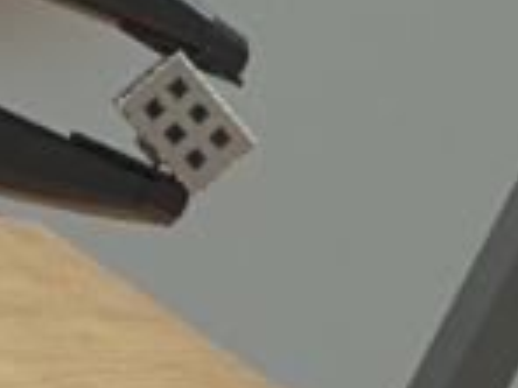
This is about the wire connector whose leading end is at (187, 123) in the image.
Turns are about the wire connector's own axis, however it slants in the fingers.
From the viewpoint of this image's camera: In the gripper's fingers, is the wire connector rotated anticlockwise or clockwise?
clockwise
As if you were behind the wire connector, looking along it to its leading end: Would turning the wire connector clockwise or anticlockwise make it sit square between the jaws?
clockwise
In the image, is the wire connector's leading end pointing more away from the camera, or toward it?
toward
